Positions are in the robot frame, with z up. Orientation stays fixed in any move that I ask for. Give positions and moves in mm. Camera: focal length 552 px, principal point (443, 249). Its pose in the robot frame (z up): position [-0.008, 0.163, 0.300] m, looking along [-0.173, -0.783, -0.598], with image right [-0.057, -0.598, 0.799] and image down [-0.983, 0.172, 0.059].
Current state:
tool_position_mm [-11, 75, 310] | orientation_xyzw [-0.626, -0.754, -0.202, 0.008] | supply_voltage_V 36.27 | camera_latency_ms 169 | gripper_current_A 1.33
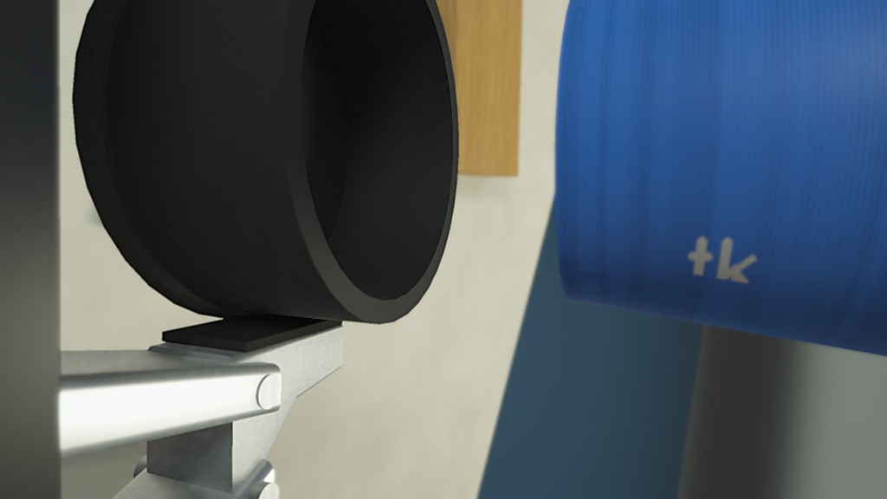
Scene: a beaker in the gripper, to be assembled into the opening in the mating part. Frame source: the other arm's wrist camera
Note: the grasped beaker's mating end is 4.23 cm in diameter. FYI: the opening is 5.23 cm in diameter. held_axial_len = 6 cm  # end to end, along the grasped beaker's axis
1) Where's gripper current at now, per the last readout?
1.33 A
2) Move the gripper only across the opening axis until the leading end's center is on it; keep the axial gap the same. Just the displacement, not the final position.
[3, 1, 0]
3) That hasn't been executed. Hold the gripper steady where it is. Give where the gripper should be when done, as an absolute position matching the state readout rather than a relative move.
[-11, 75, 310]
